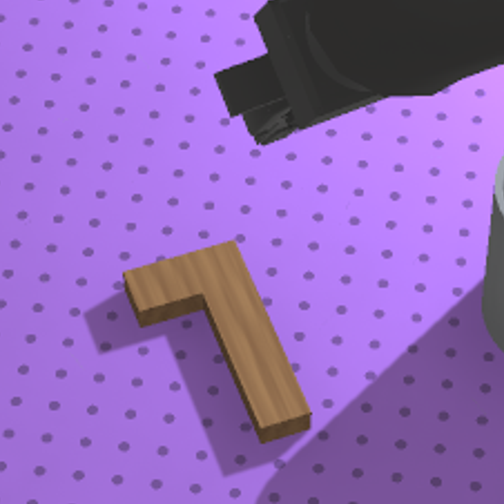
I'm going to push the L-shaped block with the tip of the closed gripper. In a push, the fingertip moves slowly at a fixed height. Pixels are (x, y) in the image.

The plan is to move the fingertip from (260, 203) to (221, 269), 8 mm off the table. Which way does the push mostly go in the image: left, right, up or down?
down

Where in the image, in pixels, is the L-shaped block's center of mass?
(227, 328)

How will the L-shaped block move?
It slides, and turns counterclockwise by about 15° (seen from above).
